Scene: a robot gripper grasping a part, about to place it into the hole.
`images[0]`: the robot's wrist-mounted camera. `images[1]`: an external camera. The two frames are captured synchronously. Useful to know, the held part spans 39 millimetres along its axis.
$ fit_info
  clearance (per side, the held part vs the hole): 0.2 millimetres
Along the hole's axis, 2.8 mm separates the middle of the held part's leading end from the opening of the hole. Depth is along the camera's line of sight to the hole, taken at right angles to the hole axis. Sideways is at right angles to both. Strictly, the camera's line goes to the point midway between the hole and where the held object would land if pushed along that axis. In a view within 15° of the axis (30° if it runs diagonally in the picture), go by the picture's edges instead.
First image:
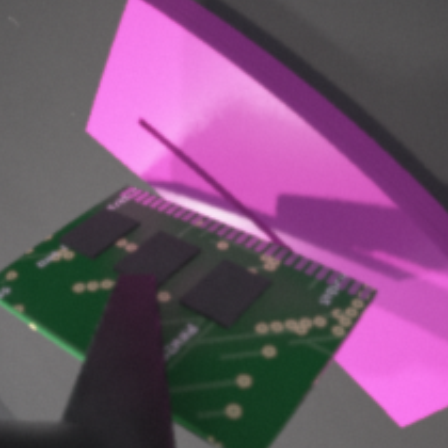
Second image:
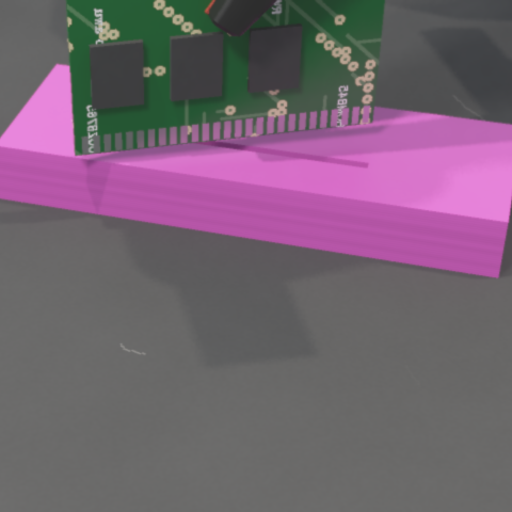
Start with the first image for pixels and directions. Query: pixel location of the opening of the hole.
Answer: [244, 211]
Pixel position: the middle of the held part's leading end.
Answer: [239, 231]
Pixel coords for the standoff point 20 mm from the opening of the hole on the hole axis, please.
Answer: [178, 263]
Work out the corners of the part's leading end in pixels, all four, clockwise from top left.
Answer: [130, 185], [374, 287], [372, 294], [131, 191]
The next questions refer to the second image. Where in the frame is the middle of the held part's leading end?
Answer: [224, 137]
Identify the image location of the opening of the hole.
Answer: [217, 144]
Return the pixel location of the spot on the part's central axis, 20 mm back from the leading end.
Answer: [227, 40]
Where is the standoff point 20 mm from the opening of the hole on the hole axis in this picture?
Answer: [220, 45]
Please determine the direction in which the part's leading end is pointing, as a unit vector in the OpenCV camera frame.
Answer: [0.02, 0.80, 0.60]
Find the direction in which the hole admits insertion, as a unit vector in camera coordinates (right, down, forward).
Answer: [0.01, 0.83, 0.56]
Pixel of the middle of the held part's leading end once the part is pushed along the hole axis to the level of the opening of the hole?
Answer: [224, 151]
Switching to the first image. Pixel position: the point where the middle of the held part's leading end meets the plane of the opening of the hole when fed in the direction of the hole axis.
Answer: [246, 224]
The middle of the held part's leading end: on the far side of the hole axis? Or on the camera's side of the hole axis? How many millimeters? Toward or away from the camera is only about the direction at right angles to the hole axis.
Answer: Far side, 2 mm
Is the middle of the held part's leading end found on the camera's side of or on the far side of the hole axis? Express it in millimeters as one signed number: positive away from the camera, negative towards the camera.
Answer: +2
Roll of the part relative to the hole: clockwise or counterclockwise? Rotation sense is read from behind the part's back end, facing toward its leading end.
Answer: Counterclockwise
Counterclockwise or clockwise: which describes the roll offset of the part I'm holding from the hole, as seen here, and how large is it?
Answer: Counterclockwise, 27°.
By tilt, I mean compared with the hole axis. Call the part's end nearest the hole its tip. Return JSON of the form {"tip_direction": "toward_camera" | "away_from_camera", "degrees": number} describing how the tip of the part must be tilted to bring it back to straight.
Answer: {"tip_direction": "away_from_camera", "degrees": 3}
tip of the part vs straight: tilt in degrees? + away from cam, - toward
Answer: -3°
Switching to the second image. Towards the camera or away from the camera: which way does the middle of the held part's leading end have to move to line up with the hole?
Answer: Away
